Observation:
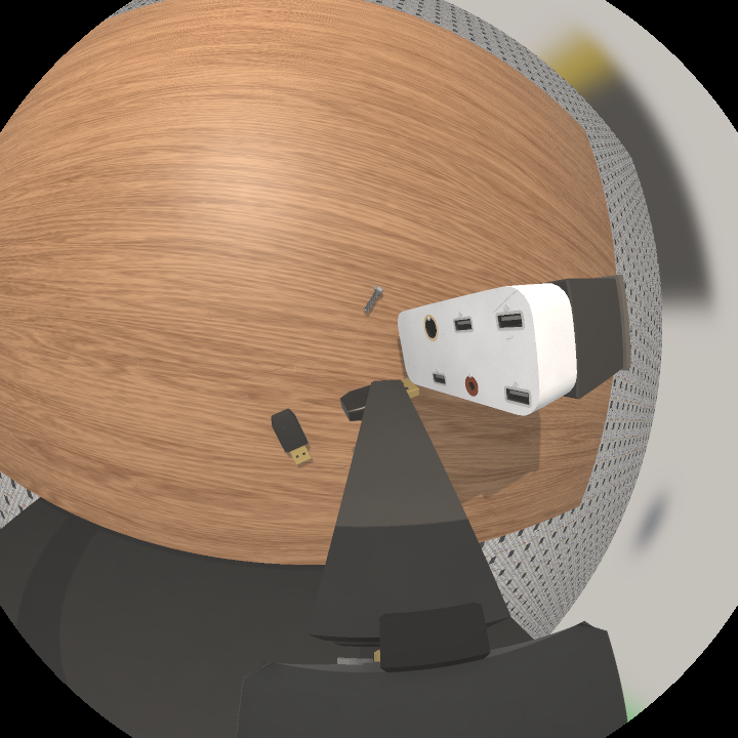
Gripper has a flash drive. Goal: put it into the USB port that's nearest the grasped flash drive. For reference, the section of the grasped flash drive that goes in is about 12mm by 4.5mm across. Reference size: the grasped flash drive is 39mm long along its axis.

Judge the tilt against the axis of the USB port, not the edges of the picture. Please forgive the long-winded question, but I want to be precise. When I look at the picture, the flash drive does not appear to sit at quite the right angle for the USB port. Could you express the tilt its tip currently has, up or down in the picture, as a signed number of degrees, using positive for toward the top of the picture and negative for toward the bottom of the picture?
+3°

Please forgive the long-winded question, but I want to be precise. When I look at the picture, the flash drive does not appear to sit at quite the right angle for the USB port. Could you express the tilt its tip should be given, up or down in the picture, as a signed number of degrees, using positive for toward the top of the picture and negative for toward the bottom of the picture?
-3°

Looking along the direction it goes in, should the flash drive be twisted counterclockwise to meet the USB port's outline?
Yes.

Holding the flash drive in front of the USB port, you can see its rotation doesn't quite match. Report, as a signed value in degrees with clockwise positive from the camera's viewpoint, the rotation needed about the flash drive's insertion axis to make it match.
-22 degrees
